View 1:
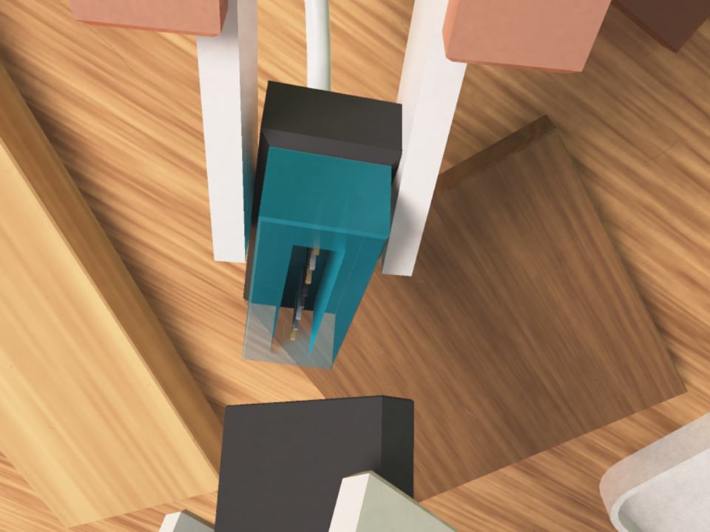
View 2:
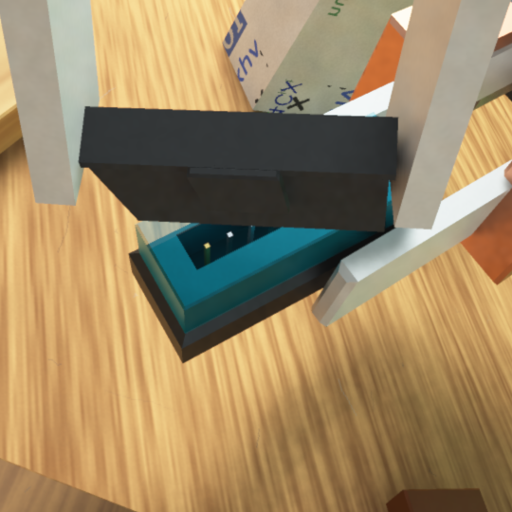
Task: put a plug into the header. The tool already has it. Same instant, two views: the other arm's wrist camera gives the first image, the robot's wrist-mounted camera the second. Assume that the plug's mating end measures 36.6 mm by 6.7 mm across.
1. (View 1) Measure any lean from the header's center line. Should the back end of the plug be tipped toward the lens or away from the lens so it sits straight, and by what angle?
Toward the lens, 14.0°

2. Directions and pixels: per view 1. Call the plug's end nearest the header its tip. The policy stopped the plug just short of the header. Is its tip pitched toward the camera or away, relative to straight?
Its tip is pitched toward the camera.

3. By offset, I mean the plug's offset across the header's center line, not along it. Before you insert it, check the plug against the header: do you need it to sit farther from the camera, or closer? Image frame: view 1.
Closer

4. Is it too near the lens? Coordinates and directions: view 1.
No

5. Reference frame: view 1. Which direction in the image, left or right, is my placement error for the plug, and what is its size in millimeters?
Right, 3 mm

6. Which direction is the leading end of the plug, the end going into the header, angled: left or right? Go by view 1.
left
